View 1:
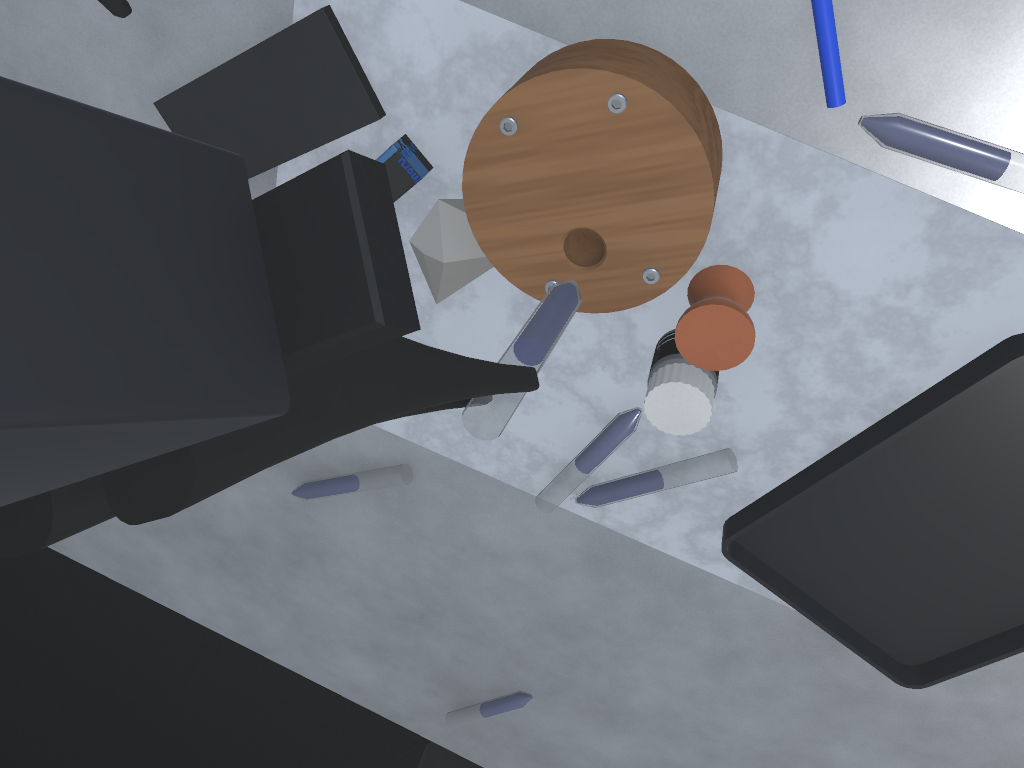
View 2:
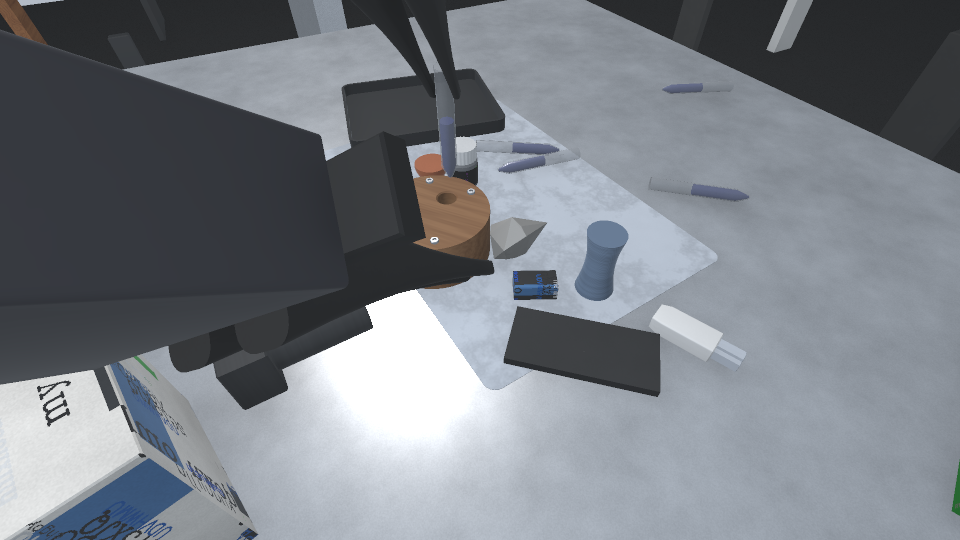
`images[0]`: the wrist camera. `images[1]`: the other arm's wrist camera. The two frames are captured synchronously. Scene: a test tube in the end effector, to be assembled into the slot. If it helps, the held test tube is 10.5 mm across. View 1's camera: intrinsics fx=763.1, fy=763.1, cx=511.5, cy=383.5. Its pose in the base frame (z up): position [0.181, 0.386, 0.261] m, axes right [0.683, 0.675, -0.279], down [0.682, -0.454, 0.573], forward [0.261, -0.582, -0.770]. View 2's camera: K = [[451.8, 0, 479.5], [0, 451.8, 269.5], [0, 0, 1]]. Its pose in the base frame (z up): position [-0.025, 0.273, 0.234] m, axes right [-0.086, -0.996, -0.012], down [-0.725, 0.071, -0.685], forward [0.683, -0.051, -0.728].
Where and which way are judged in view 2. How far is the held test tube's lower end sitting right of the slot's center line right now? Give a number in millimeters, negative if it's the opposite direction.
+3

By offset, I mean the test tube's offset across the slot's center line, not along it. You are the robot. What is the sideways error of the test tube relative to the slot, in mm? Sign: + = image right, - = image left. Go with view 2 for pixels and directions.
+3 mm

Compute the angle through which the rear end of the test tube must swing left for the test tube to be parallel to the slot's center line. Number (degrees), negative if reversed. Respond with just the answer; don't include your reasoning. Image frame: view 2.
0

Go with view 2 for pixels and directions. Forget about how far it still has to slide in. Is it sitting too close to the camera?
No

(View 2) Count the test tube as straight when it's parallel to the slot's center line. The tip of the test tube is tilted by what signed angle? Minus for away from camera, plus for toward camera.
-5°

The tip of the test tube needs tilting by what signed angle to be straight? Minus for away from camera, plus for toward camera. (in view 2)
+5°
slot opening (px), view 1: (583, 249)
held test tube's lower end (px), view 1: (573, 284)
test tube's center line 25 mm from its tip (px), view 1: (549, 320)
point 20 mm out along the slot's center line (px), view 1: (569, 278)
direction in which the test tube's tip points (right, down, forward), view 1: [0.34, -0.52, 0.79]
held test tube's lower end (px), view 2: (450, 176)
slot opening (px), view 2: (446, 197)
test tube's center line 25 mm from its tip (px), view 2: (448, 146)
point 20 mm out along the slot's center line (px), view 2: (444, 173)
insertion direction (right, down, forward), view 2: [0.01, 0.69, 0.73]
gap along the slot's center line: 15 mm
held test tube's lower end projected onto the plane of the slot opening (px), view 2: (451, 194)
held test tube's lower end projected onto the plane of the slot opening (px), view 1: (583, 263)
